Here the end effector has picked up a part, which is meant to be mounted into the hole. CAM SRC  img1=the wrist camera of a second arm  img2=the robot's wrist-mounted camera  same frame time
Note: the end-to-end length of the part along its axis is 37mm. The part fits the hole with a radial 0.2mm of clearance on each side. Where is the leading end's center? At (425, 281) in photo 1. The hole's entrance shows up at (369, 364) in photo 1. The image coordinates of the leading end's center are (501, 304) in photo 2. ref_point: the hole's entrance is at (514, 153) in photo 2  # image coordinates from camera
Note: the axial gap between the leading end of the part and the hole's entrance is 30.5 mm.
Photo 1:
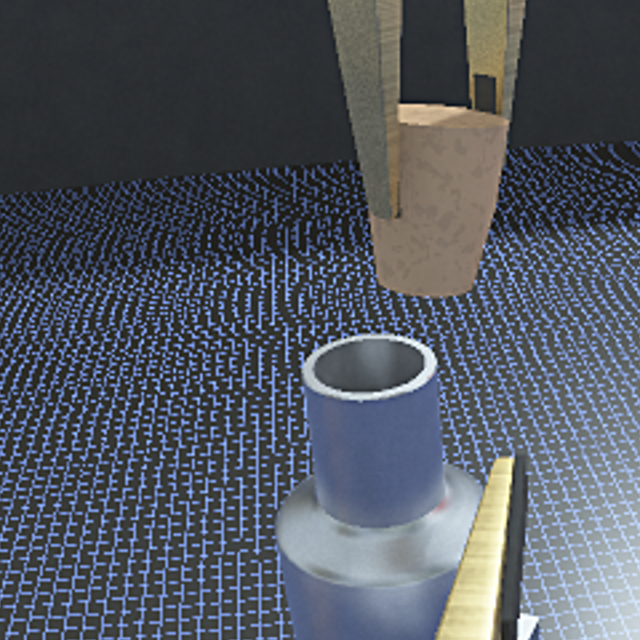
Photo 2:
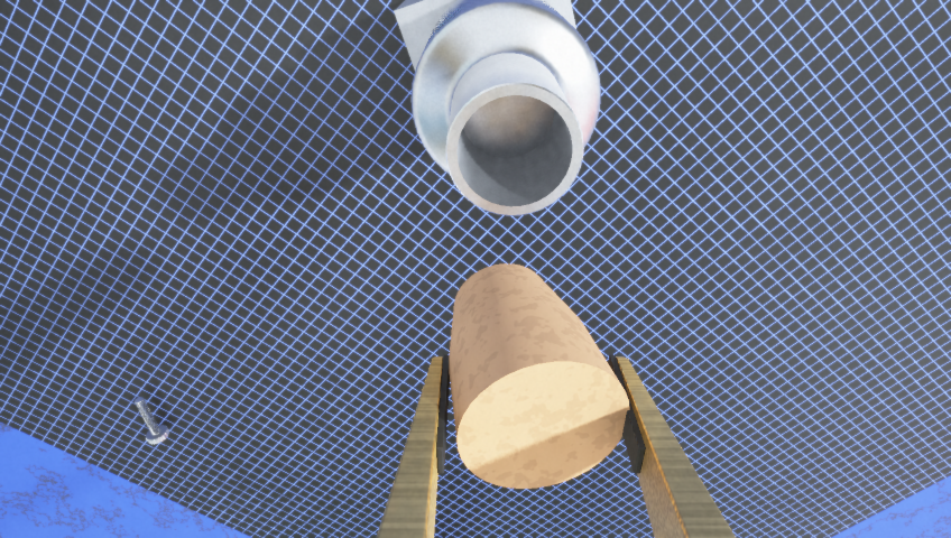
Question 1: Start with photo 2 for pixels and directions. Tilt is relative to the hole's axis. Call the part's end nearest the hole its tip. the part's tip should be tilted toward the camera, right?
no
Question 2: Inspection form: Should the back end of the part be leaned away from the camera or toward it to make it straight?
The back end should be leaned 2° toward the camera.
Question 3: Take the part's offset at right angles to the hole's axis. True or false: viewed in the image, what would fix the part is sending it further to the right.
True
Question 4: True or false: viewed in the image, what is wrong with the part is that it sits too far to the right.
False
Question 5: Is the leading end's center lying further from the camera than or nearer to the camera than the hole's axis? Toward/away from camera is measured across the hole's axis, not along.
further
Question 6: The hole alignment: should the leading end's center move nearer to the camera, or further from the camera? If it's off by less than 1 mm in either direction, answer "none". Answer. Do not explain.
nearer
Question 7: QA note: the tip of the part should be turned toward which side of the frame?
Right
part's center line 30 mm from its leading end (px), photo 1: (435, 148)
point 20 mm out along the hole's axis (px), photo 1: (363, 291)
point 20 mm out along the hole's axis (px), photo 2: (520, 184)
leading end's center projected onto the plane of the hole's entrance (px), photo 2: (496, 241)
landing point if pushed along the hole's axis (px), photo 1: (432, 400)
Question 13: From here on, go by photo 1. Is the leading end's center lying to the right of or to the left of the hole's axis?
right
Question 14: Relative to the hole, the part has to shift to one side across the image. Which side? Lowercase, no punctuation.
left
